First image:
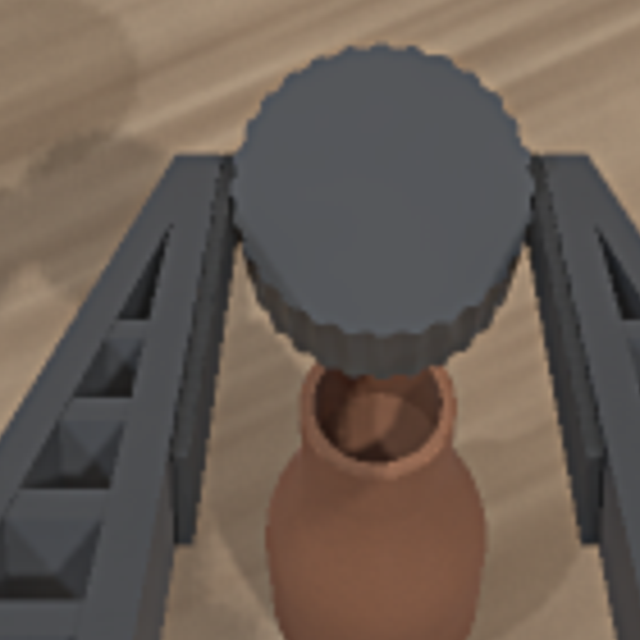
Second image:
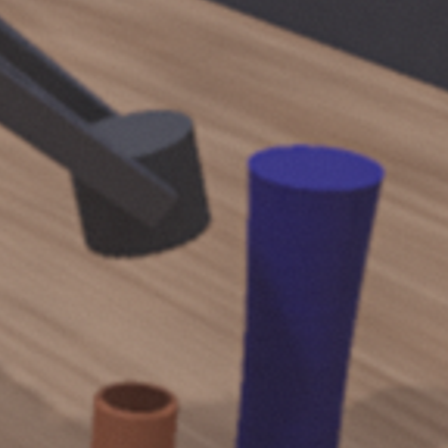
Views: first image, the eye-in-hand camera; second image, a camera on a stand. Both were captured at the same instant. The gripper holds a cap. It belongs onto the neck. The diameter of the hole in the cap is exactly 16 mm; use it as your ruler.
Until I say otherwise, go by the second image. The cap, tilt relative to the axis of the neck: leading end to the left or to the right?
right
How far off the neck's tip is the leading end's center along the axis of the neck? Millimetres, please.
31.1 mm
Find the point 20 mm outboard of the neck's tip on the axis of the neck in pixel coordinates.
(143,291)
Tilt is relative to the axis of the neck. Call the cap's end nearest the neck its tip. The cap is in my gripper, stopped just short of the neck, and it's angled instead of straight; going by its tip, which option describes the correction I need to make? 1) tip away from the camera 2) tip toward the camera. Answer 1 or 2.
2
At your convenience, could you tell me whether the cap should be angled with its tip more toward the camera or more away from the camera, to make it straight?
Toward
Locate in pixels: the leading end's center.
(148,231)
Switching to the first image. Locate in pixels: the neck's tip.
(377,403)
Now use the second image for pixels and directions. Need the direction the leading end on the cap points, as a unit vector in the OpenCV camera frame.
[0.23, 0.88, 0.41]
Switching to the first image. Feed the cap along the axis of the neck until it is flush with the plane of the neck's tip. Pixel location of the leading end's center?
(378,403)
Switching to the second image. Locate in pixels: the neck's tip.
(136,398)
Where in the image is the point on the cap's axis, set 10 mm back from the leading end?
(136,176)
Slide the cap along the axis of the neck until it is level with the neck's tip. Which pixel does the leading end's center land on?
(136,398)
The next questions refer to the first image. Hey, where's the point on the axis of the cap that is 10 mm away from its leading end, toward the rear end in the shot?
(381,213)
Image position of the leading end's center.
(381,245)
